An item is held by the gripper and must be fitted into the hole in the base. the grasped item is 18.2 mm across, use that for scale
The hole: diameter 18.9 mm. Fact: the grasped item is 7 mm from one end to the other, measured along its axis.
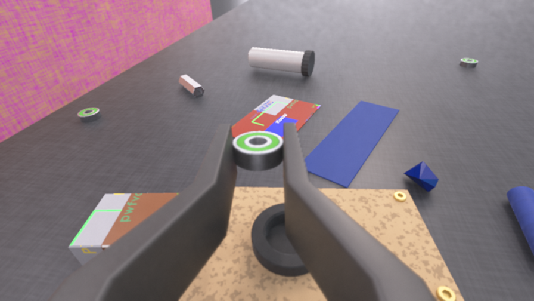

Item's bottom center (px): (258, 157)
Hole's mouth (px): (289, 231)
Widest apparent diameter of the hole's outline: 48 px
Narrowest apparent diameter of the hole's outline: 40 px
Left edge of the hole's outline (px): (265, 231)
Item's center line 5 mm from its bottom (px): (258, 145)
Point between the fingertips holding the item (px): (258, 150)
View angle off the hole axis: 37 deg
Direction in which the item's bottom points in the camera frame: [0.01, 0.89, 0.45]
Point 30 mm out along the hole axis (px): (290, 173)
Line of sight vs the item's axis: 61 deg
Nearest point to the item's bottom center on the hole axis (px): (290, 177)
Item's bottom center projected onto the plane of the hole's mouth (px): (261, 209)
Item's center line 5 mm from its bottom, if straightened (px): (257, 146)
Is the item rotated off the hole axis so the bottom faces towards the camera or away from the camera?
Towards
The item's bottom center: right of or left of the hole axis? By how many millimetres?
Left, 11.0 mm
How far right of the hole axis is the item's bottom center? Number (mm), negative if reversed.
-11.0
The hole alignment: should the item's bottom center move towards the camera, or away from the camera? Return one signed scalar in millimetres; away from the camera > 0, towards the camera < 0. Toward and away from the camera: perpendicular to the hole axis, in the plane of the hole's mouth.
-11.2
